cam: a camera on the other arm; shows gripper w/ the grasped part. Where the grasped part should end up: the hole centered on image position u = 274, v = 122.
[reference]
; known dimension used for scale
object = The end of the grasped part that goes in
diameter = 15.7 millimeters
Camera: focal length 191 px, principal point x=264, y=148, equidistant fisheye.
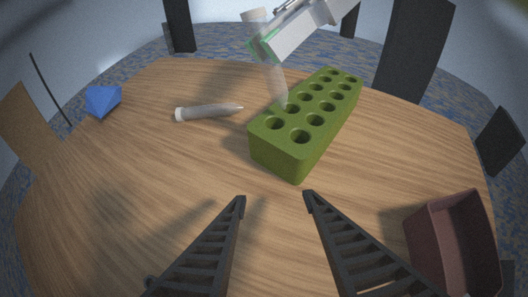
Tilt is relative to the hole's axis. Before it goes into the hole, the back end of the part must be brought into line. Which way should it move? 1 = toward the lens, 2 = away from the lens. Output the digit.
1
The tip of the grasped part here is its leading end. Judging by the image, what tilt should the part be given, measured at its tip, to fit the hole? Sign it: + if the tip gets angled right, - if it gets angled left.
-17°
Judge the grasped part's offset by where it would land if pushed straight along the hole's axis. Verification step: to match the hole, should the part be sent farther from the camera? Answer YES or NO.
NO
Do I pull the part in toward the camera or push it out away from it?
Pull it in toward the camera, 7 mm.
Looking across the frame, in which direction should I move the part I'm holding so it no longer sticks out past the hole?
To the left.
